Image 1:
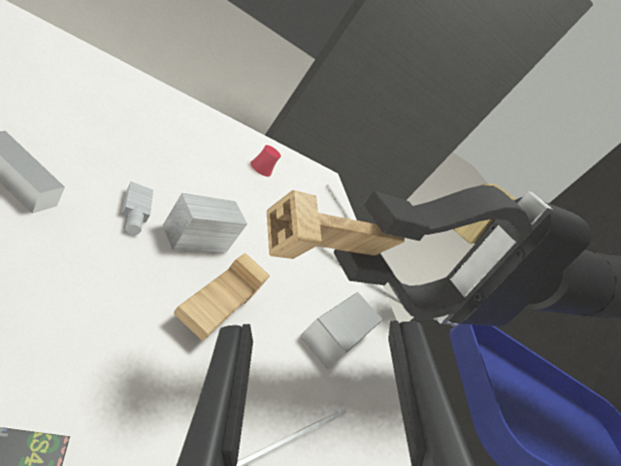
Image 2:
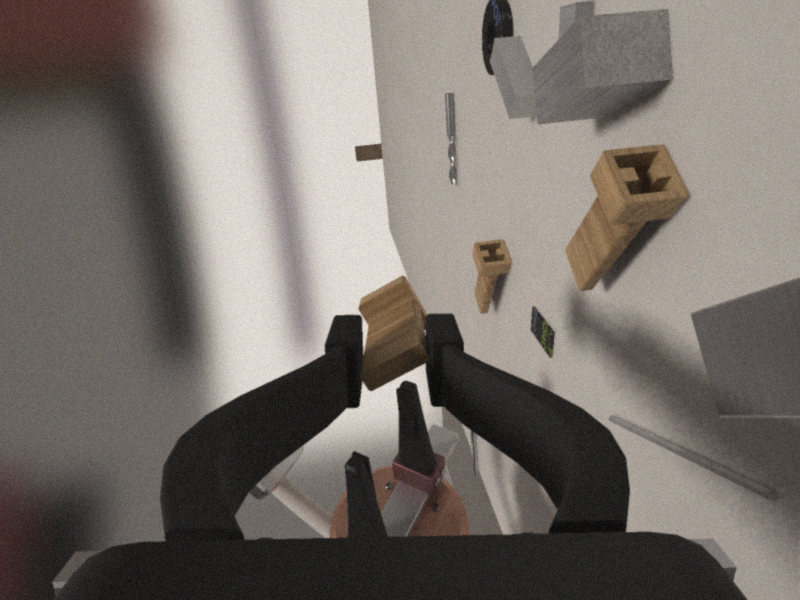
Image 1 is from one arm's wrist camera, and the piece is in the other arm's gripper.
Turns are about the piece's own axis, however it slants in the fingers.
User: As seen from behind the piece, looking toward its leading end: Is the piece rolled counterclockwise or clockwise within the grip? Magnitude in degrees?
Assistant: counterclockwise, 29 degrees
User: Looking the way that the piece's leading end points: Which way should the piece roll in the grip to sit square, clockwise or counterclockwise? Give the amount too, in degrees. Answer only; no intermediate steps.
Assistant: clockwise, 29 degrees
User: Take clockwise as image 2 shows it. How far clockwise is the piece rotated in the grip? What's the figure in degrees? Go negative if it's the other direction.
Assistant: -29
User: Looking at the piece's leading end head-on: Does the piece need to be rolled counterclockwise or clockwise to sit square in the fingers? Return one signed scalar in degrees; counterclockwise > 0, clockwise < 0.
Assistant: 29
